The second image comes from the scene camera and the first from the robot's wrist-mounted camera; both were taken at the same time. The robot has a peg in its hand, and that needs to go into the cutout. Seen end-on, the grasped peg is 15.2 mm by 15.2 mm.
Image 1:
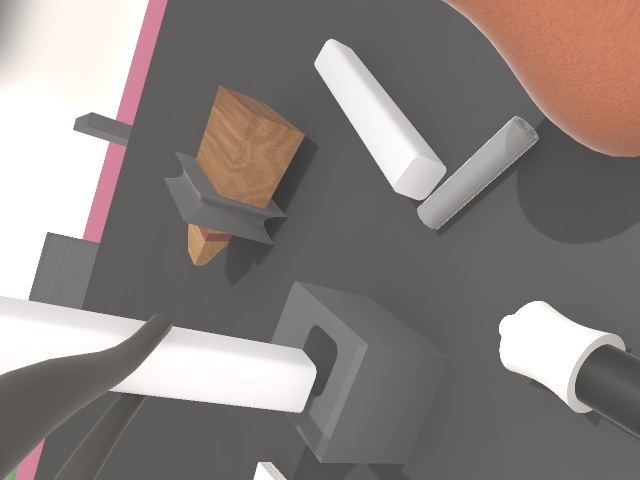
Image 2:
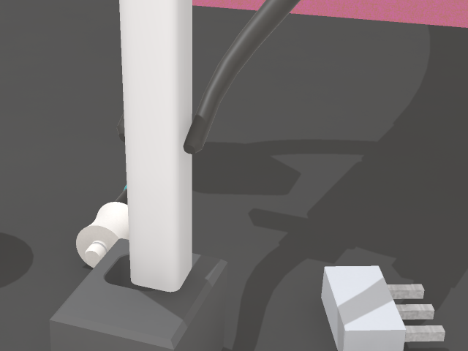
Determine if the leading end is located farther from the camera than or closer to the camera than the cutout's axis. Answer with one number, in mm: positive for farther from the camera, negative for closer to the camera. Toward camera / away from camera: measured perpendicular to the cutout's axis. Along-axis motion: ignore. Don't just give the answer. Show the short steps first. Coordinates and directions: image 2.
Image 2: leading end at (161, 273), cutout at (139, 271)
Image 1: leading end at (299, 380), cutout at (315, 360)
Let g be the gap along the axis, d the offset away from image 2's camera, and s the offset to the right in image 2
s ≈ 6.6 mm
In image 2 it looks -0.5 mm out along the axis: 0.84 g + 0.54 d - 0.01 s = -0.5
In image 1 it looks 3.9 mm out along the axis: 0.83 g - 0.56 d + 0.03 s = 3.9
Solving: g = 1.9 mm, d = -3.8 mm
Final answer: -3.8

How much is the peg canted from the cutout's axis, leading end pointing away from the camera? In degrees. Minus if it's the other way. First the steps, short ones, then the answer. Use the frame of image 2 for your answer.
If it were straight, the peg would be seen about 57° from end-on
It's seen about 53° from end-on
Its back end leans 57 - 53 = 4° closer to the camera, so its leading end points farther from the camera
Final answer: 4

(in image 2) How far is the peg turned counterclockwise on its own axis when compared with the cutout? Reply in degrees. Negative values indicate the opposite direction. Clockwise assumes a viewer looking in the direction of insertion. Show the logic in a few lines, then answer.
Across its leading end, its midline runs from (137, 267) to (186, 278)
Matched to the cutout, that would run from (137, 267) to (185, 278)
So it's rolled about 1° counterclockwise
Final answer: 1

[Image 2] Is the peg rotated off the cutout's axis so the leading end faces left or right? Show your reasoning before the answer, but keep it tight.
Leading end at (161, 273)
50 mm back along its center line: (158, 122)
If it were straight, that would be at (163, 116)
The difference has a component of 5.0 px left
At about 3.76 px/mm, that's 5.0 / 3.76 = 1.3 mm
Its back end leans asin(1.3 / 50) = 1° that way, so its leading end points right
Final answer: right
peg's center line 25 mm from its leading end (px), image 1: (221, 368)
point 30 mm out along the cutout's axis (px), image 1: (223, 347)
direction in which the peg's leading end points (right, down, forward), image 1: [0.85, 0.25, 0.46]
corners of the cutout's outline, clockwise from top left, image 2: (123, 251), (176, 262), (155, 293), (99, 280)
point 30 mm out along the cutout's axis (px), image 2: (139, 182)
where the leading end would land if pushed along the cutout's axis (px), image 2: (161, 278)
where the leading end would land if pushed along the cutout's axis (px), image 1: (305, 380)
